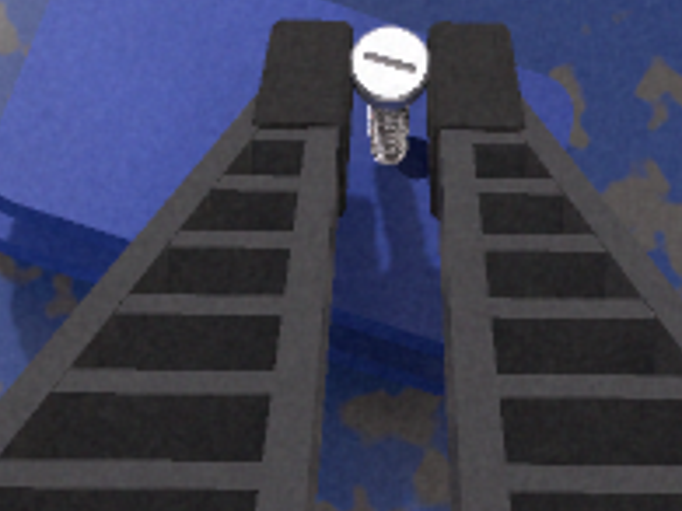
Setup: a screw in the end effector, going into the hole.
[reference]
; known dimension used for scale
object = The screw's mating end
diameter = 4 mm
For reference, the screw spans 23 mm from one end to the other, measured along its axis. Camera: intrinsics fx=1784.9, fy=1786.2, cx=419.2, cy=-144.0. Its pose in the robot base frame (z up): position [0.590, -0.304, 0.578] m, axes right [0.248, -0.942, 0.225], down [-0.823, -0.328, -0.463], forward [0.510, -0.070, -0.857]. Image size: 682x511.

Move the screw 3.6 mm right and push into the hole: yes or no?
No. Swing the screw's top 12° right, pivoting on its tip. Then make that move, and push it straight in.

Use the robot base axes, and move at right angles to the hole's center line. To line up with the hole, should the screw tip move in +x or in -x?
+x

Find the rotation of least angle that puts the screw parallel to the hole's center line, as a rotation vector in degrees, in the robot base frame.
[12, 3, 0]

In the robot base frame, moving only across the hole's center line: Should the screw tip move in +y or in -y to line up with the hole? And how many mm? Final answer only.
-y, 3.5 mm

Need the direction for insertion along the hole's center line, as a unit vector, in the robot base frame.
[0.00, 0.00, -1.00]

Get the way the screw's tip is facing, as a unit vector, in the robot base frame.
[0.04, -0.20, -0.98]

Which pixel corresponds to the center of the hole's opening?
[415, 158]

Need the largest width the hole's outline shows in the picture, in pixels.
44 px

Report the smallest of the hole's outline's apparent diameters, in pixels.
41 px

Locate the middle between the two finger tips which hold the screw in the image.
[390, 65]

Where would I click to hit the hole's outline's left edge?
[394, 156]

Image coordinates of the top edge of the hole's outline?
[415, 136]

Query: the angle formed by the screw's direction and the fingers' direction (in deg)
43°

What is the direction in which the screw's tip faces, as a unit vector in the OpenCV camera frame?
[-0.02, 0.48, 0.88]

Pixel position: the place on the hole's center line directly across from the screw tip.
[422, 148]

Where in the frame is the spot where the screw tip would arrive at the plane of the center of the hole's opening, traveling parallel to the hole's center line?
[382, 157]
